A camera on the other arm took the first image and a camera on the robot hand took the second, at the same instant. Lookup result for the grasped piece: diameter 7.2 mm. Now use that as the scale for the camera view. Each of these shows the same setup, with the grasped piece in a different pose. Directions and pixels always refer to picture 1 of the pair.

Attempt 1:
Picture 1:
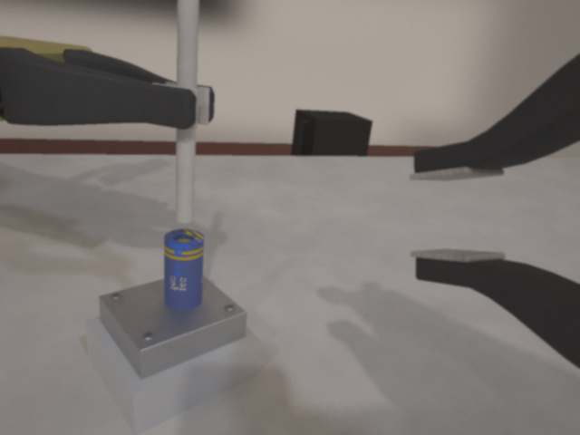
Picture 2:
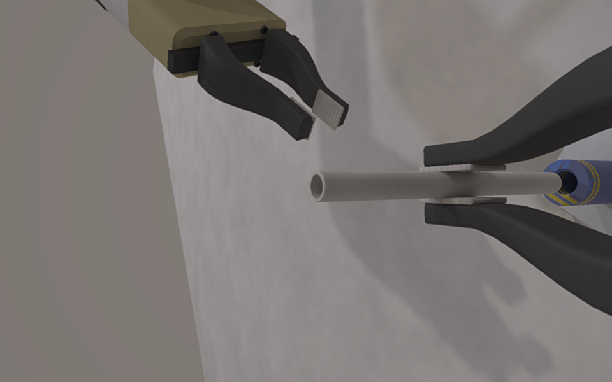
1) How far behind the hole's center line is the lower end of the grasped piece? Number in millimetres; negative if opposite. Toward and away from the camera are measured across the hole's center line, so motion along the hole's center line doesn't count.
0.0
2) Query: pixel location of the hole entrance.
[184, 236]
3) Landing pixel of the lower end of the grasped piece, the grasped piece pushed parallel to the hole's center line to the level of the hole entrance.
[184, 236]
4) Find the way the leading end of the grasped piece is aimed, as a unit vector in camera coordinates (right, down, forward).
[-0.10, 0.93, 0.37]

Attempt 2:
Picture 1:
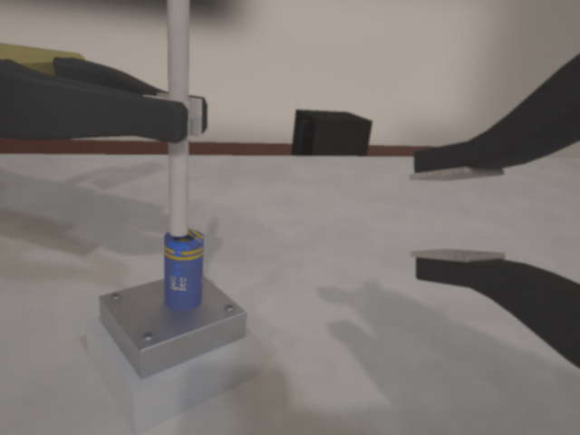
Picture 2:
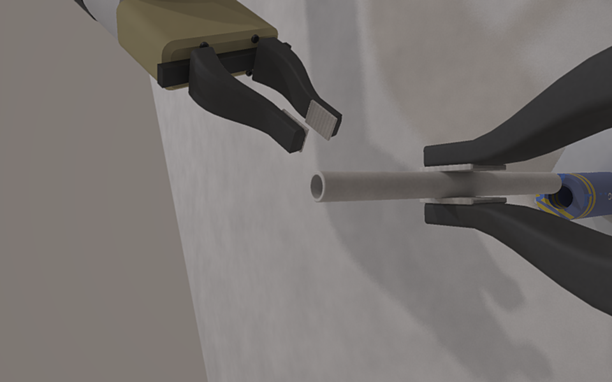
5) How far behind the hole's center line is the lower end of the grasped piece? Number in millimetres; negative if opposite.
-4.5
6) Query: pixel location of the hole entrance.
[184, 236]
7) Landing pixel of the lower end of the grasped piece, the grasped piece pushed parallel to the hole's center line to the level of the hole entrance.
[178, 241]
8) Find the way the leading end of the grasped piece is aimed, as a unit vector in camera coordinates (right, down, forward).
[-0.10, 0.92, 0.39]

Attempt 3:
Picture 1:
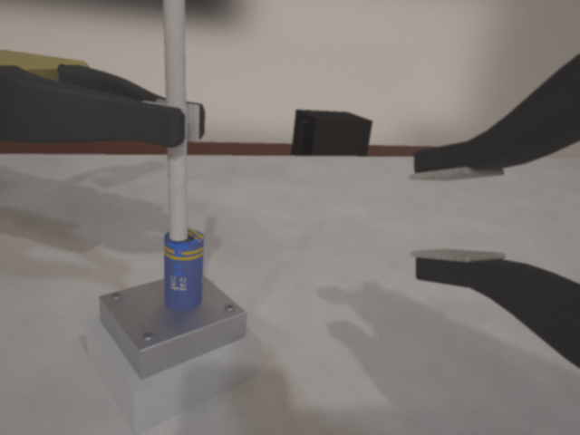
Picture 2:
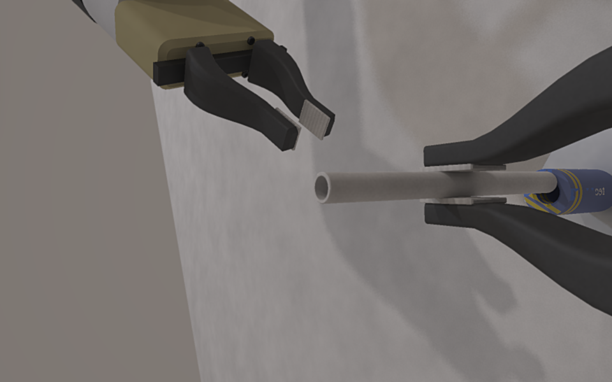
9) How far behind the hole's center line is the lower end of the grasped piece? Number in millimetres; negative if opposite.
-2.7
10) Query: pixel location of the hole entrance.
[184, 236]
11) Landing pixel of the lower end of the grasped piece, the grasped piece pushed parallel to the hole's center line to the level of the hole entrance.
[178, 239]
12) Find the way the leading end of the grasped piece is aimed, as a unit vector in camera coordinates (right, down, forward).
[-0.07, 0.93, 0.35]
